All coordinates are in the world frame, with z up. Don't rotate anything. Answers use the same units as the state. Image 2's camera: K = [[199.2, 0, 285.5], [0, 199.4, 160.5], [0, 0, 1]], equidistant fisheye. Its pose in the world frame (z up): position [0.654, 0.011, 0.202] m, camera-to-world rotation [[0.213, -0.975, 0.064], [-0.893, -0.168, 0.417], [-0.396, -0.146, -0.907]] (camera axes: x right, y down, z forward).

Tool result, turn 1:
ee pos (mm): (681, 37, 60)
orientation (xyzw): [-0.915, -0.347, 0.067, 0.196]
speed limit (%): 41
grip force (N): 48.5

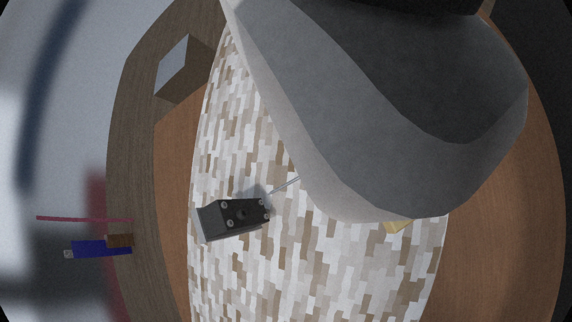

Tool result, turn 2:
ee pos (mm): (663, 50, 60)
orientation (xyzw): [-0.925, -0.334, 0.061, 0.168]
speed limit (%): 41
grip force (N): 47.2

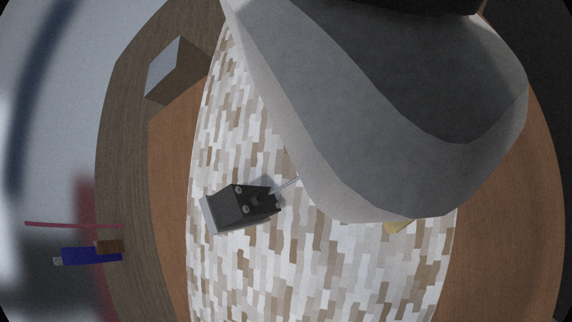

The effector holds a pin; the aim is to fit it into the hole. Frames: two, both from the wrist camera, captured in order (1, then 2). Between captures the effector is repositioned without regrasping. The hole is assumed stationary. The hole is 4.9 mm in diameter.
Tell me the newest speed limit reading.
41%
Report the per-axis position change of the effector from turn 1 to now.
(-18, 13, 0)
